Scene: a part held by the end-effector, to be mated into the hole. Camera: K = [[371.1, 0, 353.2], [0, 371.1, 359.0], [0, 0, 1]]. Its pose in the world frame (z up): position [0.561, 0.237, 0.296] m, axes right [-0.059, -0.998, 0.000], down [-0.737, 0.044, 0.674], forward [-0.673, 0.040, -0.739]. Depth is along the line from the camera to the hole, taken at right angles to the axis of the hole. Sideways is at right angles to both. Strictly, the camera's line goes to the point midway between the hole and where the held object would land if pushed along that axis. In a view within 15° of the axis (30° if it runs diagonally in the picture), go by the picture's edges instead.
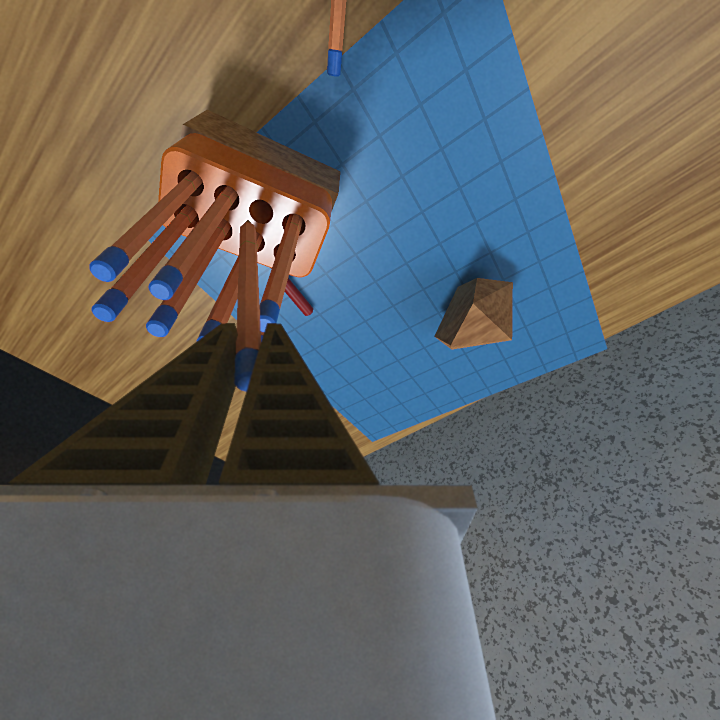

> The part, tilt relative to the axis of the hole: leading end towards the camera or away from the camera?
Away
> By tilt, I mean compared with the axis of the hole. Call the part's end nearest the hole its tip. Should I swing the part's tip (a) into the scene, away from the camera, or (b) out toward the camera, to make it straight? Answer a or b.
b
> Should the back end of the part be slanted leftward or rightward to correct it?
It should be slanted leftward.
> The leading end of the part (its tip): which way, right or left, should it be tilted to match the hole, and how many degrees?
Right, 9.8°
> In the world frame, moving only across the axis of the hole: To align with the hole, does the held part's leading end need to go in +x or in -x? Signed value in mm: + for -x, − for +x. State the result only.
1
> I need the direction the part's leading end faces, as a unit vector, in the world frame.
[0.01, 0.21, -0.98]
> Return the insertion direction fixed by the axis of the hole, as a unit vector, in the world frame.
[0.00, 0.00, -1.00]
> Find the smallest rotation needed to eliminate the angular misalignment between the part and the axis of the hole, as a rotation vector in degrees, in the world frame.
[-12, 1, 0]
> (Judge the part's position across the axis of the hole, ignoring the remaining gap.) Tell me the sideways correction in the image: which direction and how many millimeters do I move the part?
Right, 4 mm
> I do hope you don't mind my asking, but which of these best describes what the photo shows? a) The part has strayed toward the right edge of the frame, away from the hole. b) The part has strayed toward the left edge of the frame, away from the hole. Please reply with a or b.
b
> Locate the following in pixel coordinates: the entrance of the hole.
(261, 211)
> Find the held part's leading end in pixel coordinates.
(248, 220)
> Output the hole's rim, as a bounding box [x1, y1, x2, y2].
[248, 199, 273, 223]
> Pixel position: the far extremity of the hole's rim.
(256, 221)
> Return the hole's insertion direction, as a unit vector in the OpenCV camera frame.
[0.00, -0.67, 0.74]
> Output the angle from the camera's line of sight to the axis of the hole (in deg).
24.3°
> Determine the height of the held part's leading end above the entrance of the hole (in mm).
13 mm
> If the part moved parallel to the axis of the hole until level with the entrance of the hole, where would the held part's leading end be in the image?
(252, 211)
